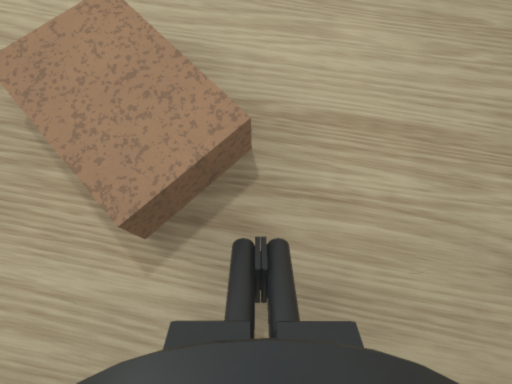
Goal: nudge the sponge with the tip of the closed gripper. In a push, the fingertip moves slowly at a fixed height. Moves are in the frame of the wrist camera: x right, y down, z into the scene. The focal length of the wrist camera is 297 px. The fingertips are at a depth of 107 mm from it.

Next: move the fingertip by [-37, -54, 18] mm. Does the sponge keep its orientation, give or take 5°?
No.

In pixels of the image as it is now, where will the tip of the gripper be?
[171, 116]

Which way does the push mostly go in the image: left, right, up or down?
up

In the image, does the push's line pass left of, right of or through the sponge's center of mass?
Right of it

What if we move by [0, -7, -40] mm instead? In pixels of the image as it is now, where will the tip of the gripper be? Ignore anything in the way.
[263, 255]
